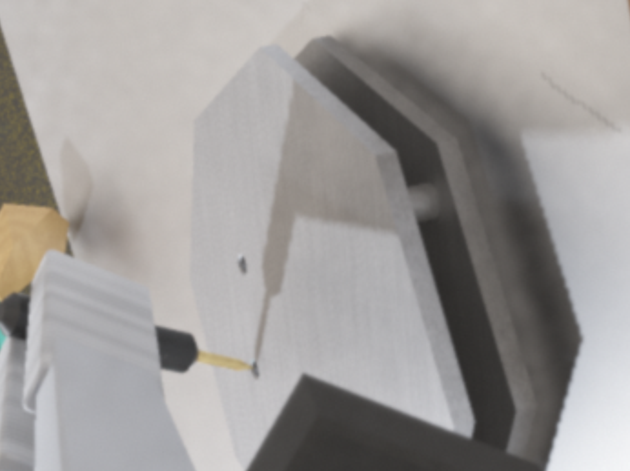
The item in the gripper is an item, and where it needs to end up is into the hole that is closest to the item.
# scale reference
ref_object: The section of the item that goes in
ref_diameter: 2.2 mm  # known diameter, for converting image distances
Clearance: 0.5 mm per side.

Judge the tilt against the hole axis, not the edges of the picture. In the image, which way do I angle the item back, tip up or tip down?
Tip up

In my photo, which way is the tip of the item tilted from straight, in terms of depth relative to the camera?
Away from the camera
